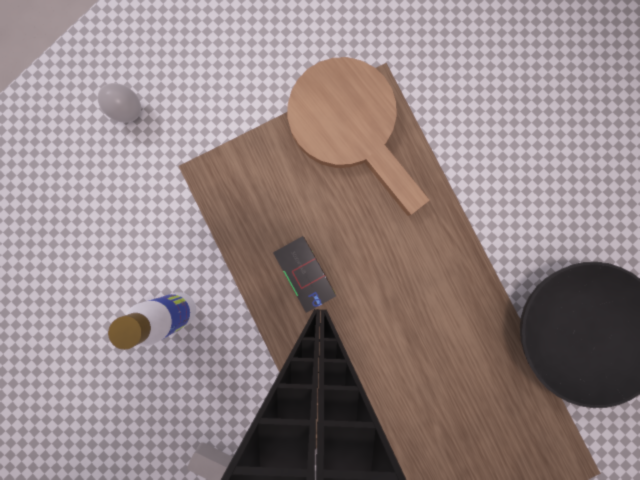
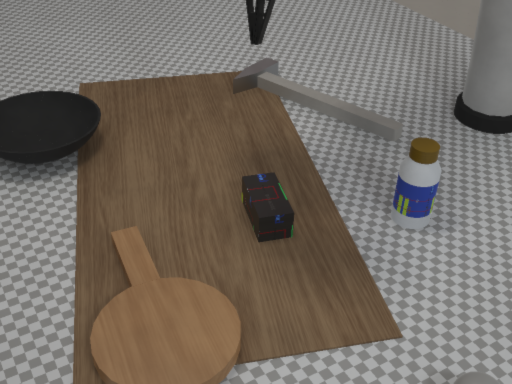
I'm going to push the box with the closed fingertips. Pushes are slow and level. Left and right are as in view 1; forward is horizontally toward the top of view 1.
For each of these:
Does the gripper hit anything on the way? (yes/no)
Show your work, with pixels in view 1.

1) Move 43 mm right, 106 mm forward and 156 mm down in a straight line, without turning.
Path of the gripper's tip: [320, 323] to [361, 183]
Height above the table: 188 mm to 32 mm
Nothing is in the way.
Answer: no
